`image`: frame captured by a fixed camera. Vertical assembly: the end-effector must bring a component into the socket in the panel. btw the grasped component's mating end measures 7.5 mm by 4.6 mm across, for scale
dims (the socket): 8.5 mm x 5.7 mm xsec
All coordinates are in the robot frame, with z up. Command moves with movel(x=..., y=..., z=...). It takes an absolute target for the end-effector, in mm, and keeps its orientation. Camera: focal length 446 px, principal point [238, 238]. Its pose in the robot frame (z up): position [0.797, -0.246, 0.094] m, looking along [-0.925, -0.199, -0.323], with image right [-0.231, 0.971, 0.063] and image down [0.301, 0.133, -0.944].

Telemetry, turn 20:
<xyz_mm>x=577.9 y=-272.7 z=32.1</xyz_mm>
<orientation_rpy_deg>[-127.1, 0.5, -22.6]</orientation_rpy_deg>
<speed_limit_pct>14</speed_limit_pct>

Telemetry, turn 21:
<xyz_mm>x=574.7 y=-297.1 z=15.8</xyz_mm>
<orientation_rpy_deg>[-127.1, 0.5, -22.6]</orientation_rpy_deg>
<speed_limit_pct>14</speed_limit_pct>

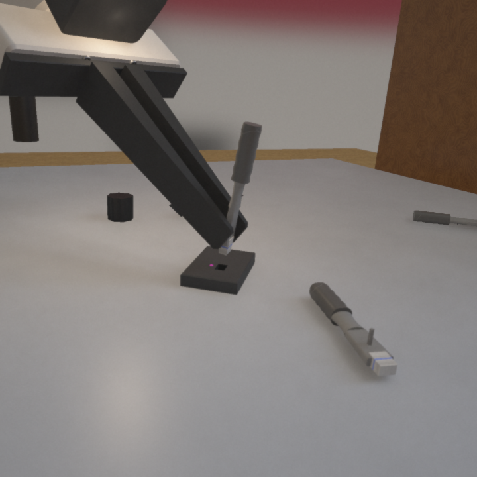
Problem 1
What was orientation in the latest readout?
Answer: [-127.1, 0.5, -22.6]

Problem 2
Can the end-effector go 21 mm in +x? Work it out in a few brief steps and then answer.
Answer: Now at x=574.7 y=-297.1 z=15.8
Move by x=21.0 y=0.0 z=0.0
x: 574.7 + 21.0 = 595.7
y: -297.1 + 0.0 = -297.1
z: 15.8 + 0.0 = 15.8
Answer: movel(x=595.7, y=-297.1, z=15.8)
